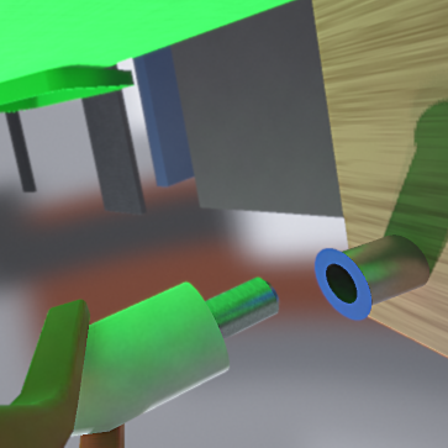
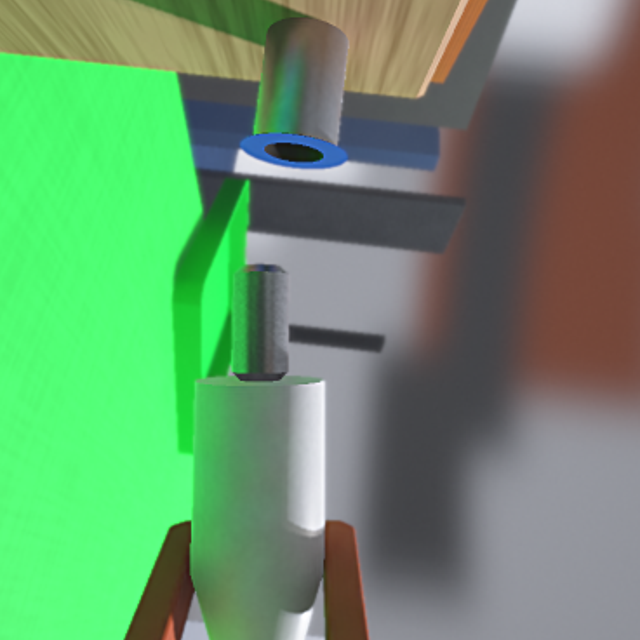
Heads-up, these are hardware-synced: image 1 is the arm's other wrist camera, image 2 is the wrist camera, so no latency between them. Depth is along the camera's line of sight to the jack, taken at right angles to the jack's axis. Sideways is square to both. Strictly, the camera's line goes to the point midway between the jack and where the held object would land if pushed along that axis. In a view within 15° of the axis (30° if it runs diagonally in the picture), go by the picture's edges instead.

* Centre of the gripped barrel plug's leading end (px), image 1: (270, 293)
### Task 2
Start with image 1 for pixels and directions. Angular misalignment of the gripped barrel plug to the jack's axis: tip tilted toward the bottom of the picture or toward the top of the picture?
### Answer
Up
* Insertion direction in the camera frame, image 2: [0.11, -0.98, 0.13]
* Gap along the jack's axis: 11.6 mm
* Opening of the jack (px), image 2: (293, 152)
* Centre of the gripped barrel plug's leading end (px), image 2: (261, 266)
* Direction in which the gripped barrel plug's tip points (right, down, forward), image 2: [0.00, -0.99, 0.12]
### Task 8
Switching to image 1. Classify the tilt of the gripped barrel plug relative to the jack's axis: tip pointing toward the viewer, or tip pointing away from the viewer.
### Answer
Toward
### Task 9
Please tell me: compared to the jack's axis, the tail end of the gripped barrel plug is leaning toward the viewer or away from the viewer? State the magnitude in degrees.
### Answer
4° away
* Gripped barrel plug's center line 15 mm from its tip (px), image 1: (178, 337)
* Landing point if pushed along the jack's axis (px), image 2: (275, 152)
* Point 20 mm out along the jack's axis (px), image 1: (223, 325)
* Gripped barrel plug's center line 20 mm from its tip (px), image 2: (259, 477)
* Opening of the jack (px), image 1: (341, 283)
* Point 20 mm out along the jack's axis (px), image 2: (269, 354)
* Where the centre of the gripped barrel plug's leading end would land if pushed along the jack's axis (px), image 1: (336, 270)
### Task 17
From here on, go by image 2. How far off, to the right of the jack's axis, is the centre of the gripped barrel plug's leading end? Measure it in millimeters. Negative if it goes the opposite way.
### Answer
-1.8
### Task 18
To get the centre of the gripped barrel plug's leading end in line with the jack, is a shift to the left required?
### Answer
No
